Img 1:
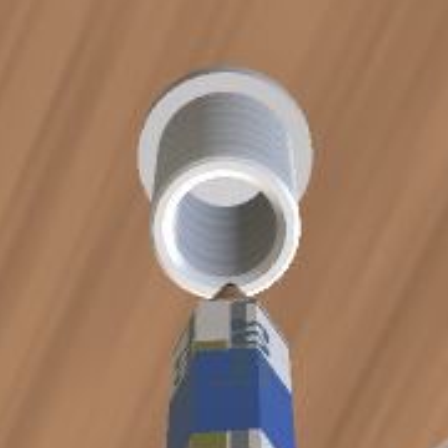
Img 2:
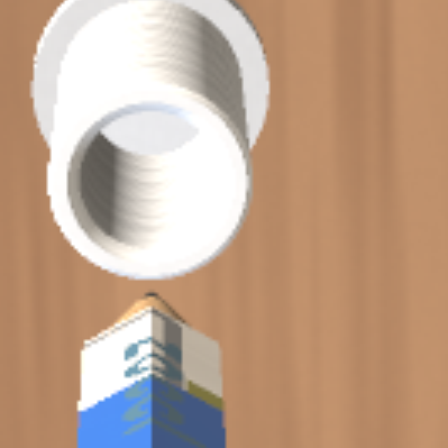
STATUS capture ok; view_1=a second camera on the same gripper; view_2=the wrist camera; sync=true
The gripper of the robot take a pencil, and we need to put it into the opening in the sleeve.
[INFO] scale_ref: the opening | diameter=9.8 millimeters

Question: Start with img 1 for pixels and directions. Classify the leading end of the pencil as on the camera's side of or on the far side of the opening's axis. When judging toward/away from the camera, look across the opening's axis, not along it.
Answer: camera's side
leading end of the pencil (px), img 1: (230, 287)
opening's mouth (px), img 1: (224, 229)
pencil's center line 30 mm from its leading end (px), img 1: (230, 417)
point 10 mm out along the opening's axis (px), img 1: (224, 262)
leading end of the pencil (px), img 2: (151, 298)
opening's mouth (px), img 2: (150, 183)
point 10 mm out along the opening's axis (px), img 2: (150, 226)
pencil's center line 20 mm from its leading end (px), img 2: (151, 410)
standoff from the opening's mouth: 21 mm
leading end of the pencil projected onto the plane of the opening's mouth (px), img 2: (151, 202)
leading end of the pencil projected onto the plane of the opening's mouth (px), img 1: (230, 216)
